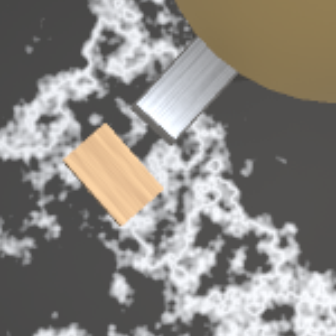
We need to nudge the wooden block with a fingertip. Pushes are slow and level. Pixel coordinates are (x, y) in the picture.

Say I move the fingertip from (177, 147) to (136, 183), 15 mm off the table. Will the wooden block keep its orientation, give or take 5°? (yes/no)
no
